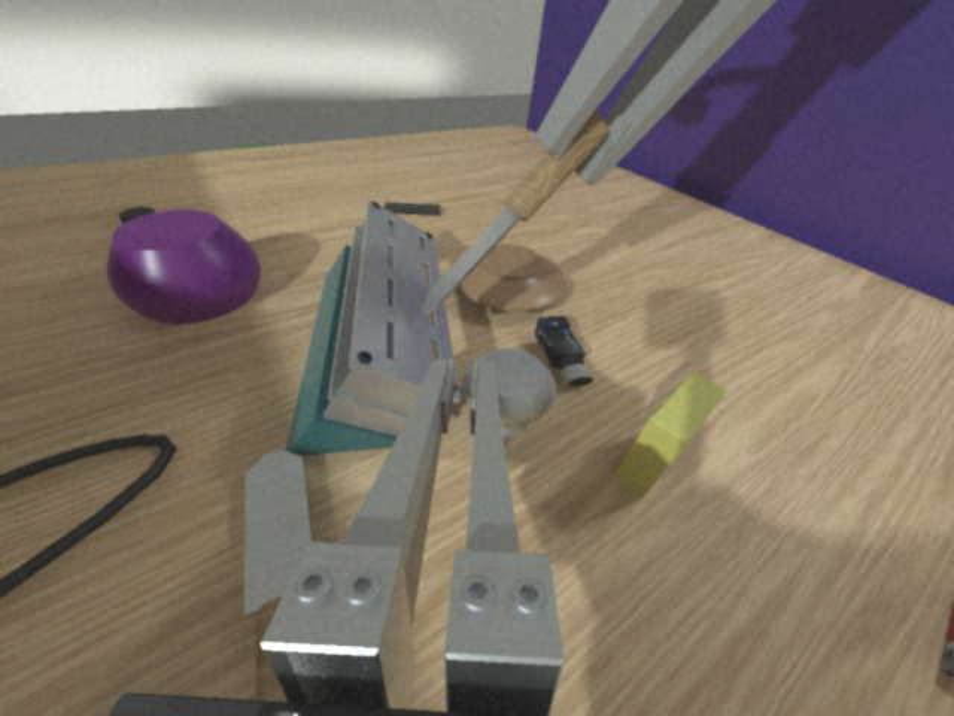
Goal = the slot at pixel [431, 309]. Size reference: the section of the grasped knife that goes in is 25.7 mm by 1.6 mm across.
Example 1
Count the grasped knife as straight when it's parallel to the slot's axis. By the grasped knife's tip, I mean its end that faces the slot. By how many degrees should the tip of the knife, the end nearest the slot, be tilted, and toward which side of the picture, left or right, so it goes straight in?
6.6° to the right
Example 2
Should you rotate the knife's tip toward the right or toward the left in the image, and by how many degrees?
Toward the right, 6.6°
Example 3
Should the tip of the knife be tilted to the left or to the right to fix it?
The tip should be tilted to the right.
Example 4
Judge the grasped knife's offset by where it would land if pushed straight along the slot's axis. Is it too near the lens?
Yes
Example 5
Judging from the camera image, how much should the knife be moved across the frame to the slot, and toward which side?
3.4 mm toward the right
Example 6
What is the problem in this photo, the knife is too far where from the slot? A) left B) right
A
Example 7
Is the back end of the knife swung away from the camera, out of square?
Yes
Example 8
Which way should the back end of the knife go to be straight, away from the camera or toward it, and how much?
Toward the camera, 17.5 degrees.
